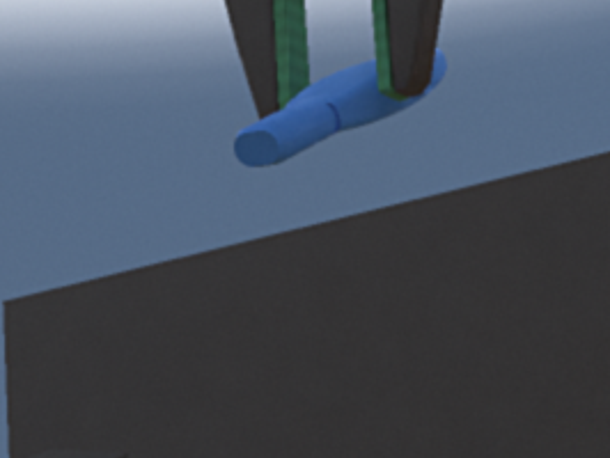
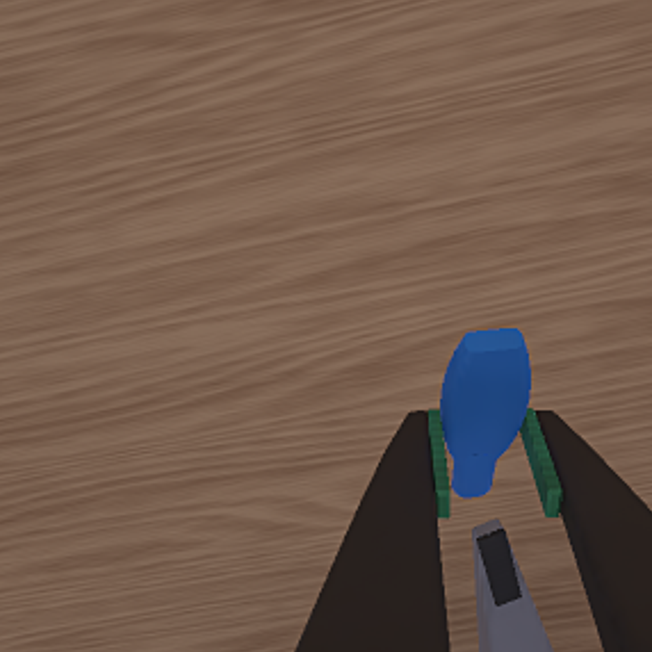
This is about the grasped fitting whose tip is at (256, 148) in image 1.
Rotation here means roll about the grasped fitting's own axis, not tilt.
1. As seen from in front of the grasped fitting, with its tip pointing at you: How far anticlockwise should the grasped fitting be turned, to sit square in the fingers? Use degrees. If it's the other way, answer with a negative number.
+6.8
